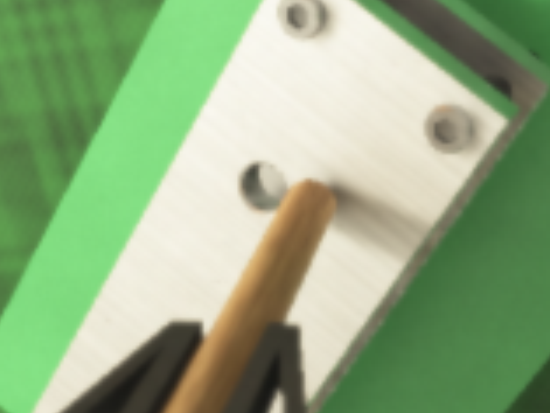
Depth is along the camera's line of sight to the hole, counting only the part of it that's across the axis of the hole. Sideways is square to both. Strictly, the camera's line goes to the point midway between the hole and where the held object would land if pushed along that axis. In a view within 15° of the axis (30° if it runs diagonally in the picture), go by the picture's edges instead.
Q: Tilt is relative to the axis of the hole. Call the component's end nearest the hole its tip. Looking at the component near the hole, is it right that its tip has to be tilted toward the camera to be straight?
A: Yes
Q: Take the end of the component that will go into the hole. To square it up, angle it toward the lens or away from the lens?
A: Toward the lens
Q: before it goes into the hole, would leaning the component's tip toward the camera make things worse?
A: no
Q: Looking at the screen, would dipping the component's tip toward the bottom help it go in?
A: Yes
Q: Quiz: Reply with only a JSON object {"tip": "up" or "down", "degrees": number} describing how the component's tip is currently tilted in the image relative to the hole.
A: {"tip": "up", "degrees": 9}
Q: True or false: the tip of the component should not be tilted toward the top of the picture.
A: True
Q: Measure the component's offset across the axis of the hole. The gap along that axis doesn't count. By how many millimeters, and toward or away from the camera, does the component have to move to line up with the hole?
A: 6.3 mm away from the camera.
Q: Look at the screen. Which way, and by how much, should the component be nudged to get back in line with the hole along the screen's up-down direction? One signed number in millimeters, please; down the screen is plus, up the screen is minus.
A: -5.2 mm
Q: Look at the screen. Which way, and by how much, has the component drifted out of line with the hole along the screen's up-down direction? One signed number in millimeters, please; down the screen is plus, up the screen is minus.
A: +5.2 mm
